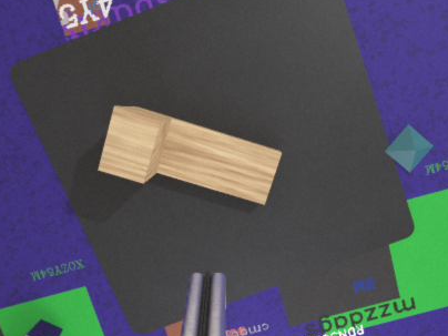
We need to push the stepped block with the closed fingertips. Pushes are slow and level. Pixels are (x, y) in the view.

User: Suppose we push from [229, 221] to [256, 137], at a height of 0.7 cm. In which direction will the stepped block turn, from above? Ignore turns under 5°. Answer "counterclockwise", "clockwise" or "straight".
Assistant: counterclockwise

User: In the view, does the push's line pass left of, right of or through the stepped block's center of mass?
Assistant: Right of it

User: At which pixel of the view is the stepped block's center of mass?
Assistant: [175, 150]

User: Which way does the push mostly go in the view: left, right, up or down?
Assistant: up
